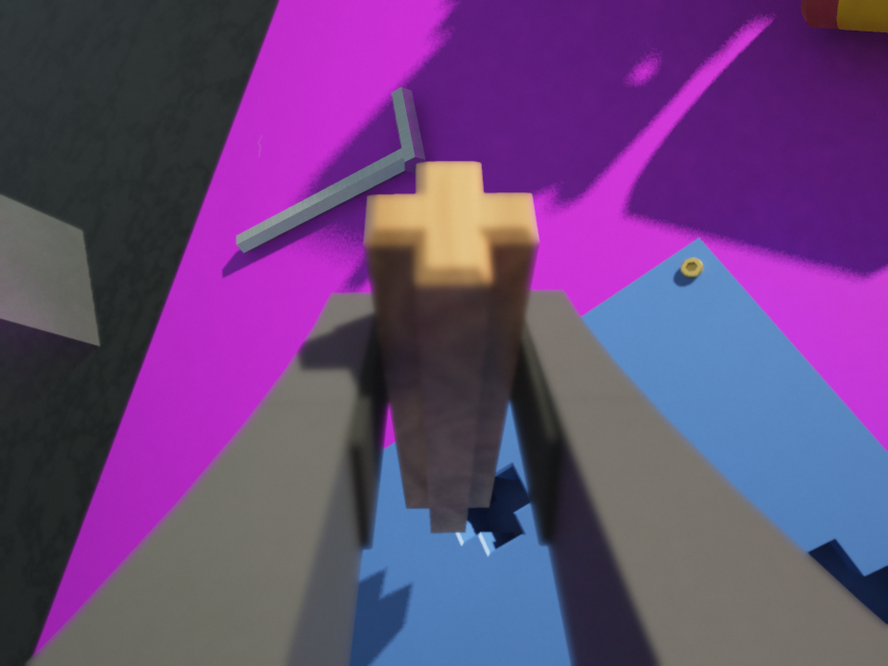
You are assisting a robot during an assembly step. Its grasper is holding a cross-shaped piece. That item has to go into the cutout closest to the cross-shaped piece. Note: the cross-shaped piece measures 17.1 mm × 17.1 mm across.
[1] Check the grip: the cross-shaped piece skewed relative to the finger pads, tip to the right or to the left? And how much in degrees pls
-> 0.0 degrees

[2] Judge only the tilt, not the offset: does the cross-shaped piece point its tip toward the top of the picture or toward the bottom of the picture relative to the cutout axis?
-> Down

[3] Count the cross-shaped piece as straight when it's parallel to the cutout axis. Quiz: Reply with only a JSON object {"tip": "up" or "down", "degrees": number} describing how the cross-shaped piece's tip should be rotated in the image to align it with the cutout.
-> {"tip": "up", "degrees": 19.4}

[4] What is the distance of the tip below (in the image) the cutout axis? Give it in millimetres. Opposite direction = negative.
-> -1.3

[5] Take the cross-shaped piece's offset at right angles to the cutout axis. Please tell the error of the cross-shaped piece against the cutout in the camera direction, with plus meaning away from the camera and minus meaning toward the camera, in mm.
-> +0.8 mm

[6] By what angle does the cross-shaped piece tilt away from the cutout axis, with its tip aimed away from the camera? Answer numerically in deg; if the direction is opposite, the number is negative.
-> 25.7

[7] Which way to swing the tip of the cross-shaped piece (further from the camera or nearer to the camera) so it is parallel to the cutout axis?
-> Nearer

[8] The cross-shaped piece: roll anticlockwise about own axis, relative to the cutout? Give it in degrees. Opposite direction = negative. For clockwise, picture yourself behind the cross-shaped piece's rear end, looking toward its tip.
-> -21.8

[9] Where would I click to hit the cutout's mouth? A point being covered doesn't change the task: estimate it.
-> (486, 504)

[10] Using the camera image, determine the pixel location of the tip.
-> (447, 493)

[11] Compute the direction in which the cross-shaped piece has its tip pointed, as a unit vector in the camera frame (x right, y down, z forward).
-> [0.00, 0.57, 0.82]

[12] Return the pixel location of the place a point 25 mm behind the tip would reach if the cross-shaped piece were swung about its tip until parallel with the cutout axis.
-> (381, 485)

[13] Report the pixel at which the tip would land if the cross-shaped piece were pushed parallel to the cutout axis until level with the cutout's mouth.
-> (484, 498)
